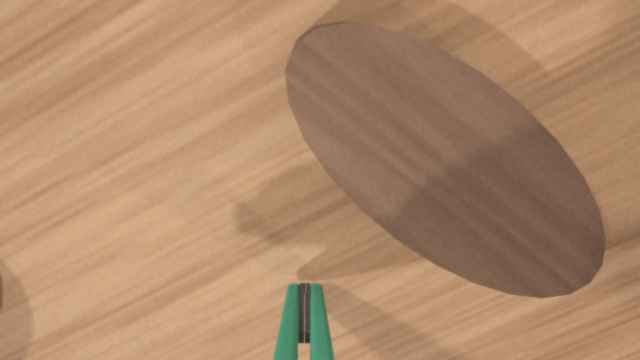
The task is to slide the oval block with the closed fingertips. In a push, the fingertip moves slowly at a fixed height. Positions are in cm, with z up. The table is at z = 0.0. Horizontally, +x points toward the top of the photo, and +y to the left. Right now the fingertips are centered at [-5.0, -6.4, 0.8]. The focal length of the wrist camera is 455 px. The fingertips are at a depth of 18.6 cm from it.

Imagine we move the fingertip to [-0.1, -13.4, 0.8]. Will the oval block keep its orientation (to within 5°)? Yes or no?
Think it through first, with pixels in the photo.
The push goes from [305, 288] to [491, 174].
In the photo, it goes mostly right.
The center of mass is at [443, 161]. Projected to the push's height, it's at [437, 155].
The push's line passes below the center of mass.
Pushing right, below the center of mass, turns it counterclockwise.
Answer: No

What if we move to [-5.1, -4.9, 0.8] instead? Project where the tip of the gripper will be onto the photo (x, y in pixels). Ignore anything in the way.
[268, 289]

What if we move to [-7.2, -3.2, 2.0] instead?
[225, 353]
